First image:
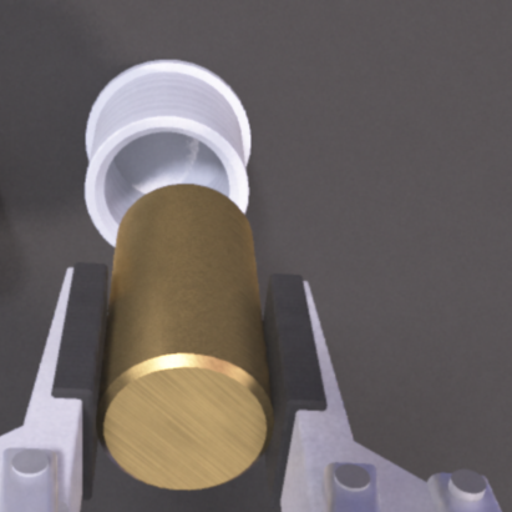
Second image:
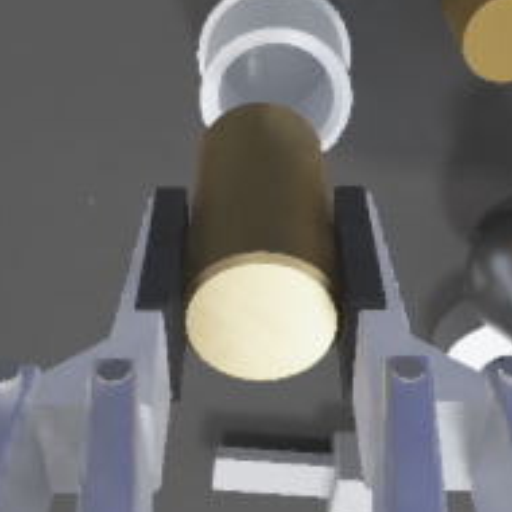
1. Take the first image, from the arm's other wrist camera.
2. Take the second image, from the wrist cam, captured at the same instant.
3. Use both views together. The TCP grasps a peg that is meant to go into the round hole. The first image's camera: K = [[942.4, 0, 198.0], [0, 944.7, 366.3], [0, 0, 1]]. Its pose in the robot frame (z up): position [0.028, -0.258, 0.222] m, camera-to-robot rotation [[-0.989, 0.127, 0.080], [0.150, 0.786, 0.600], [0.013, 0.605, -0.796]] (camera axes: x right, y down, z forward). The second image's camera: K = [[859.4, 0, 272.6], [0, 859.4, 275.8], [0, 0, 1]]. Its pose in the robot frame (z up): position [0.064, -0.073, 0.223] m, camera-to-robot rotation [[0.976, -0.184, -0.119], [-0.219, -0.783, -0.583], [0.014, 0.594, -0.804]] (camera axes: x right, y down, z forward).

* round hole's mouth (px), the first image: x=166, y=195
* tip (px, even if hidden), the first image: x=184, y=242
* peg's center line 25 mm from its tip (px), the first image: x=184, y=311
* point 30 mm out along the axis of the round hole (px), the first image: x=164, y=264
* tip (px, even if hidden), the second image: x=260, y=157
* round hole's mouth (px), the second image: x=276, y=102
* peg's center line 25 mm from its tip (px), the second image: x=260, y=218
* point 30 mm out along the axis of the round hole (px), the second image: x=278, y=162
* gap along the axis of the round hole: 24 mm
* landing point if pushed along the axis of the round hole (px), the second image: x=260, y=109
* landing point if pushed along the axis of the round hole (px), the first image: x=184, y=188

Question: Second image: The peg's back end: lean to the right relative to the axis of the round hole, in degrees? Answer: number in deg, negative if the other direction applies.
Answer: 0

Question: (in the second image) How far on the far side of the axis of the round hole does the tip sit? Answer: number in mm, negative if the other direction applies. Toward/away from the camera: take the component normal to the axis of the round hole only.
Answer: 2

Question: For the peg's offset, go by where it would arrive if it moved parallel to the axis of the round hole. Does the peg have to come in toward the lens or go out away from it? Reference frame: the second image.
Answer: in

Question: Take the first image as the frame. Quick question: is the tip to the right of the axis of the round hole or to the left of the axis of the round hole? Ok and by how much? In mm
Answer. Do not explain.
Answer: 4 mm right

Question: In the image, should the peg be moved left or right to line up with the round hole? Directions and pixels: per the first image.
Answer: Left

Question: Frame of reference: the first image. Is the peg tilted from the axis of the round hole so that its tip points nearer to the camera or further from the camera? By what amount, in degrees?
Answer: 0°
